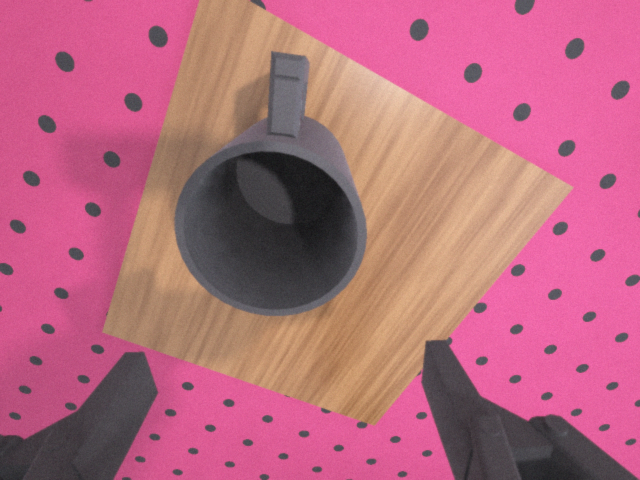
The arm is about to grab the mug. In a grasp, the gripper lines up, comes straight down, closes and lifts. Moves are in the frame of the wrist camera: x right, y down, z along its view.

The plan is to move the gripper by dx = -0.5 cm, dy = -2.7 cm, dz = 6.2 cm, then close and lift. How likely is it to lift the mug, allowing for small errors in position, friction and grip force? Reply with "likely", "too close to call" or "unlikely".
too close to call

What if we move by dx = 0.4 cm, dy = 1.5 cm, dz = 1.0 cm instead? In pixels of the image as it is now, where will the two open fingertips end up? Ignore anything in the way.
[177, 404] and [426, 395]

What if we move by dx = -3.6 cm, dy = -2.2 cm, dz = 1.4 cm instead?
[72, 298] and [312, 288]
